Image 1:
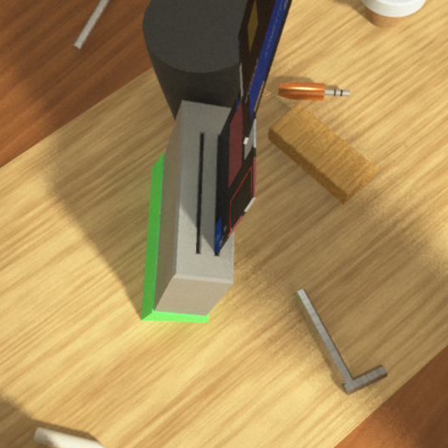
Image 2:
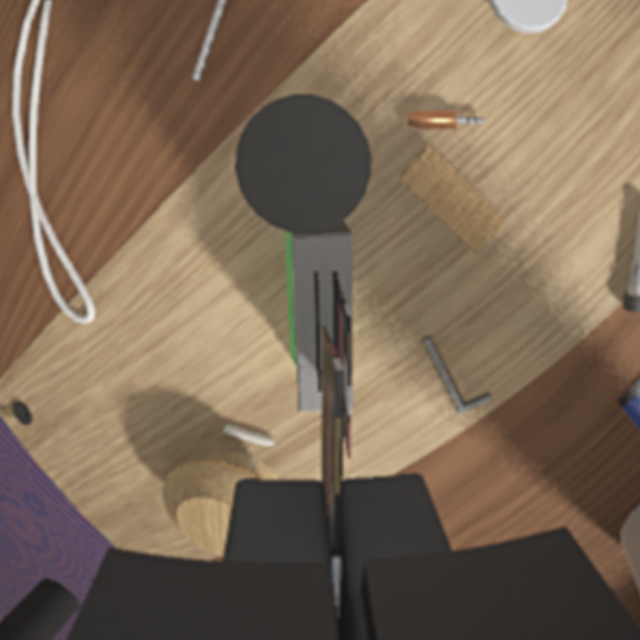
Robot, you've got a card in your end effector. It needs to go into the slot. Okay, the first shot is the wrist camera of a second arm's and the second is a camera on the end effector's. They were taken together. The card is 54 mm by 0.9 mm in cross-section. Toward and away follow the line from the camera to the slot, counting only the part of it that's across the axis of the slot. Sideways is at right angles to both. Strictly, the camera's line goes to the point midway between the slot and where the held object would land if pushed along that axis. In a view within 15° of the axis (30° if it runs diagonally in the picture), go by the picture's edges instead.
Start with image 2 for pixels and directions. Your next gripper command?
Tilt the card's rear end 18° further from the camera, pivoting on its tip. Shift the card 1.7 mm to the right and 1.8 mm further from the camera. Then slide it straight in.
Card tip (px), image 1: (241,86)
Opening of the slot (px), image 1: (200,190)
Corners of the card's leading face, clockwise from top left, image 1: (237,39), (240,39), (246,141), (243,140)
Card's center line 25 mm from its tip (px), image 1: (262,12)
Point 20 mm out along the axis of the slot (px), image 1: (211,167)
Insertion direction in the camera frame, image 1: [-0.23, 0.35, 0.91]
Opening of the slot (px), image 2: (318,335)
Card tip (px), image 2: (322,417)
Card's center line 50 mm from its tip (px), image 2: (328,477)
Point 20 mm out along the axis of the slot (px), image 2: (320,354)
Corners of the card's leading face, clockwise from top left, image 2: (321,330), (325,330), (323,496), (320,496)
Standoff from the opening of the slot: 68.6 mm
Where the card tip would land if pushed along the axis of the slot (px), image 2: (313,331)
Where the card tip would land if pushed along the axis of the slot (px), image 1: (196,186)

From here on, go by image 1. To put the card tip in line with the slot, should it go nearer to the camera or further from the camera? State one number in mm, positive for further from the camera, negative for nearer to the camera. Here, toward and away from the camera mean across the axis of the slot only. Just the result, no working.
-1.0

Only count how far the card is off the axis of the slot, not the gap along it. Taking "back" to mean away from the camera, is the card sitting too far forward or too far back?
too far back
